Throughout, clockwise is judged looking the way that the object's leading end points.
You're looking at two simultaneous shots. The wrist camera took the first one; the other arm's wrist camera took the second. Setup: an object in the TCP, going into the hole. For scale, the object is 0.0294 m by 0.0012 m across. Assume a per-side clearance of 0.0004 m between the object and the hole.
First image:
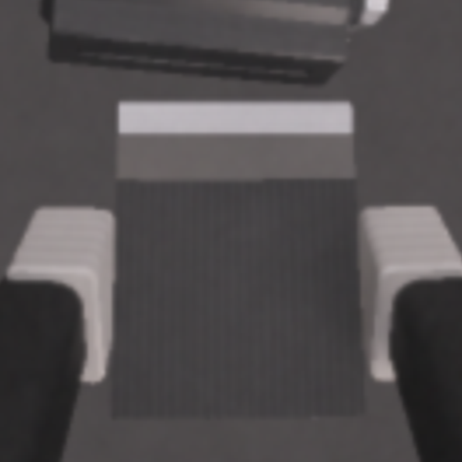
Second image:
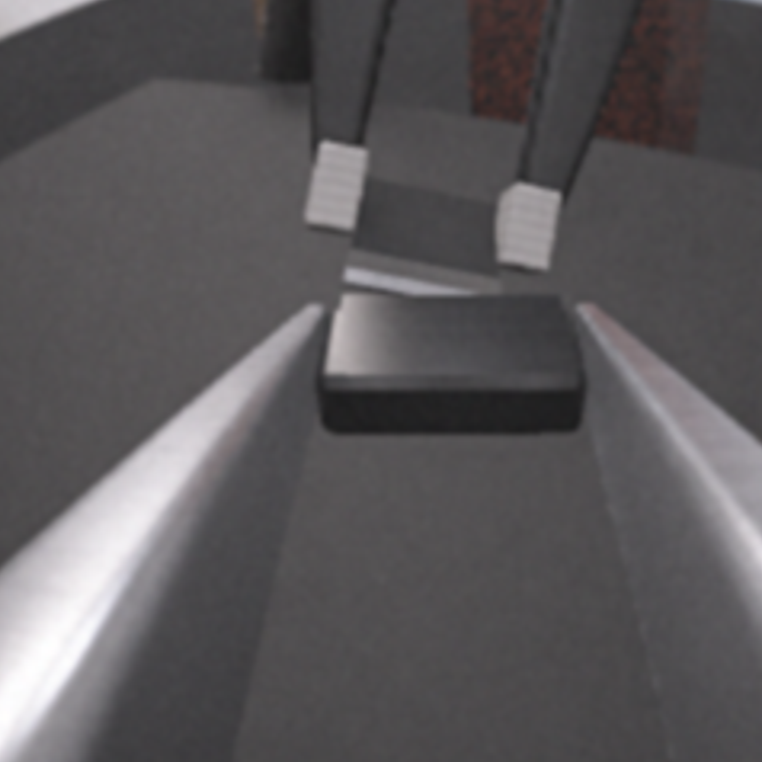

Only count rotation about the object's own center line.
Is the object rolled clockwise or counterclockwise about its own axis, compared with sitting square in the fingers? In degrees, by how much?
0.0°
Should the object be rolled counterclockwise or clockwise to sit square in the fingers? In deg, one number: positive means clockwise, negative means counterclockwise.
0.0
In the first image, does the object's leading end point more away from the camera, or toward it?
away
